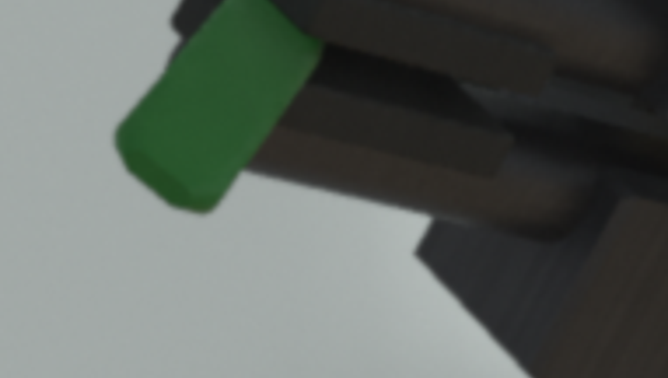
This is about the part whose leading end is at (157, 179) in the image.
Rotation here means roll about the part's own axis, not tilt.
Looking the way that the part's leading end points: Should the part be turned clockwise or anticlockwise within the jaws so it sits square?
clockwise
